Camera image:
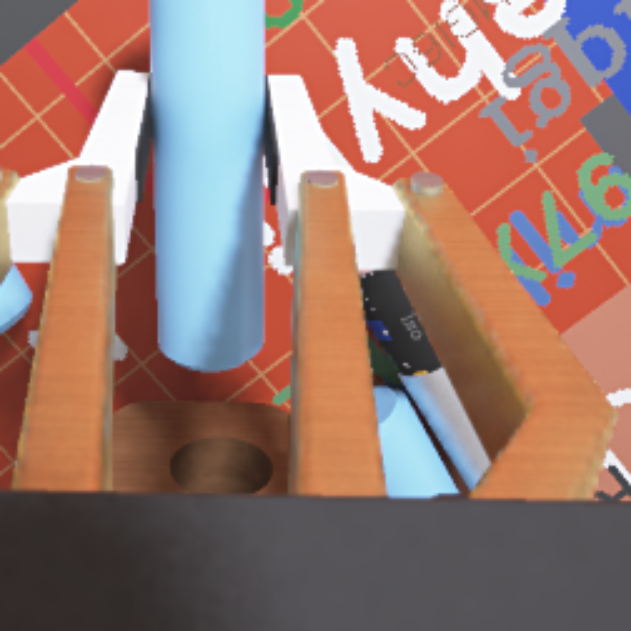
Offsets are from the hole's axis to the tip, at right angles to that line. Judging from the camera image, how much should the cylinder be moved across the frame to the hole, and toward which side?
2.7 mm toward the right
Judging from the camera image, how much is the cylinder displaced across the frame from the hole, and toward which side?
2.7 mm toward the left
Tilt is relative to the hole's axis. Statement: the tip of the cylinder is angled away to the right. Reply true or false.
true
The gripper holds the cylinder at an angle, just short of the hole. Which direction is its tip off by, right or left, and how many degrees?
Right, 2 degrees
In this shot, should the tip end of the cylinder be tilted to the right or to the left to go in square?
It should be tilted to the left.
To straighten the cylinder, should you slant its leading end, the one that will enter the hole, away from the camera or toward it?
toward
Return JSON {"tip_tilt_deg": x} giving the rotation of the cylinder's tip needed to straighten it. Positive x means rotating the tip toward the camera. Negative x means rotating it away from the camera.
{"tip_tilt_deg": 3}
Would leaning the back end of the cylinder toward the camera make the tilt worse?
Yes
